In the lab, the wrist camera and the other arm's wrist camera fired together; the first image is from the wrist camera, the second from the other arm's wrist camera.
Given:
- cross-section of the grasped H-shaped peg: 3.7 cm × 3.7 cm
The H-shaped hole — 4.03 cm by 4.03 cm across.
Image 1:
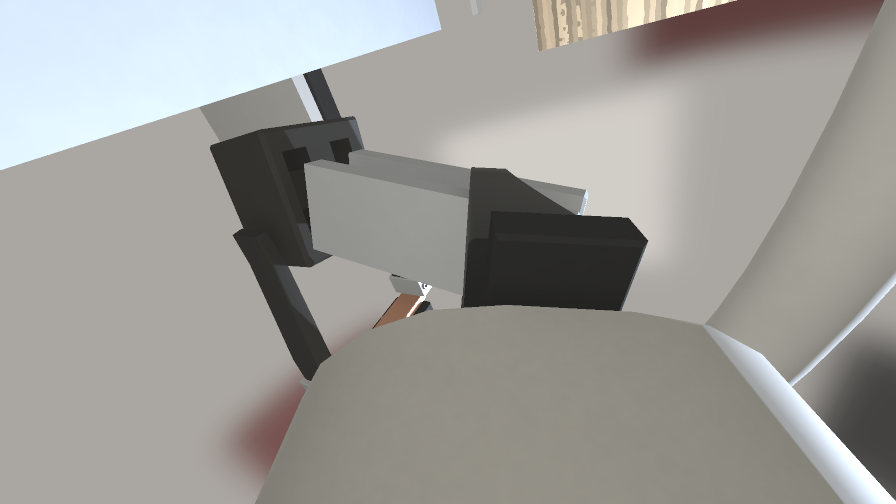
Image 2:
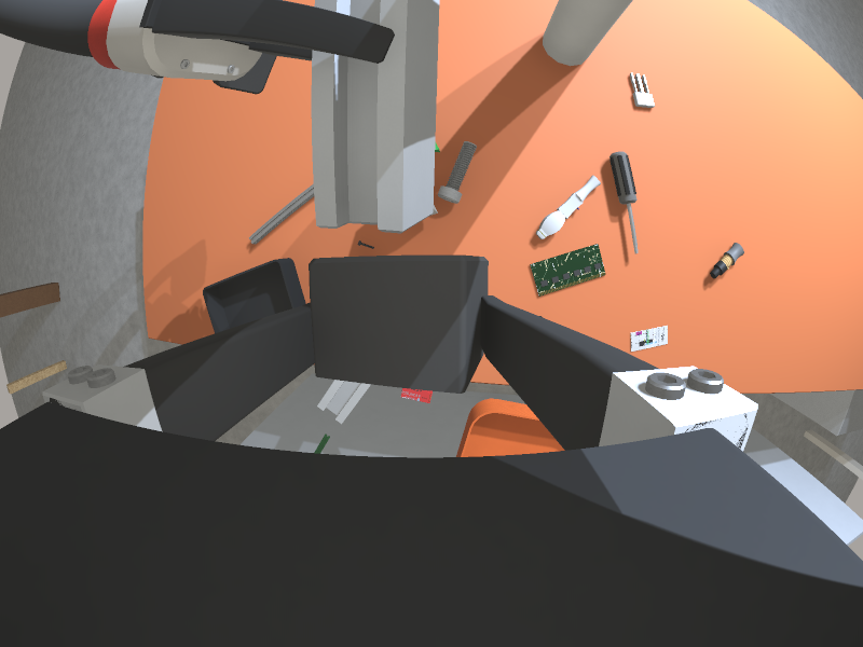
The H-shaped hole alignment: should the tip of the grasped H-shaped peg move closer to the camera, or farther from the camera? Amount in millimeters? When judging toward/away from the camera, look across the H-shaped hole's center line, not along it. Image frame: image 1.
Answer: farther, 10.5 mm
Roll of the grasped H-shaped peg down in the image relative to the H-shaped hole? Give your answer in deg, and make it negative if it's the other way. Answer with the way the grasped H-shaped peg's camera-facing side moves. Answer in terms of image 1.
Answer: -1
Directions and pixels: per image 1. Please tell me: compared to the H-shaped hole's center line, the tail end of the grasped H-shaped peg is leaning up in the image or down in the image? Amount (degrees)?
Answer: down, 16°
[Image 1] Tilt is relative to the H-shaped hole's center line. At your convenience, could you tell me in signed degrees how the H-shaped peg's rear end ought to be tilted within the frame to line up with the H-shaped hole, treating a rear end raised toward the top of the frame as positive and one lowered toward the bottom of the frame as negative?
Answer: +16°
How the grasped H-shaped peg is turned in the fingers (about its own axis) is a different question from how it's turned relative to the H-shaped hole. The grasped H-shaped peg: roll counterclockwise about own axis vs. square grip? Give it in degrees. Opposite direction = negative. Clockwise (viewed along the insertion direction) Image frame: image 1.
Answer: -5
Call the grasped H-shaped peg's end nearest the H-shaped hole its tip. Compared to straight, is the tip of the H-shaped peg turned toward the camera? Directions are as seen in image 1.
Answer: Yes
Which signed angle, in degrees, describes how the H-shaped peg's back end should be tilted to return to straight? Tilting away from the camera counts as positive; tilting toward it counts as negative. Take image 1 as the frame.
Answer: -10°
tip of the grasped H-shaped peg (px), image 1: (336, 196)
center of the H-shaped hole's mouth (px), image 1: (331, 185)
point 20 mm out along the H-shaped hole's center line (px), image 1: (359, 181)
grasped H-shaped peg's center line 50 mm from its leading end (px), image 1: (435, 220)
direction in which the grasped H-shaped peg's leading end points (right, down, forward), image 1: [-0.91, -0.25, 0.33]
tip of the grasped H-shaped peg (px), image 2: (377, 220)
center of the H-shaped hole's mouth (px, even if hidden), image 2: (406, 256)
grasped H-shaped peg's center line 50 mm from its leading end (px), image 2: (377, 101)
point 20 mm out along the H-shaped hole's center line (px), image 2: (406, 209)
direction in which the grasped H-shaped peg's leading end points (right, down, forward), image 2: [-0.03, 0.87, 0.49]
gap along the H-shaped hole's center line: 15.2 mm
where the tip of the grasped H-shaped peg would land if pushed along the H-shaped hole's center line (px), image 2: (378, 256)
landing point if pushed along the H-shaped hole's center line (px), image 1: (315, 198)
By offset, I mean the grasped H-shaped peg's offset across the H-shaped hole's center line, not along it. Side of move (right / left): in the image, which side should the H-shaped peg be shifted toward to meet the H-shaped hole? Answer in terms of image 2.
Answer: Right
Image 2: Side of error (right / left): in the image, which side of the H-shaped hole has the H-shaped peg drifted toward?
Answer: Left
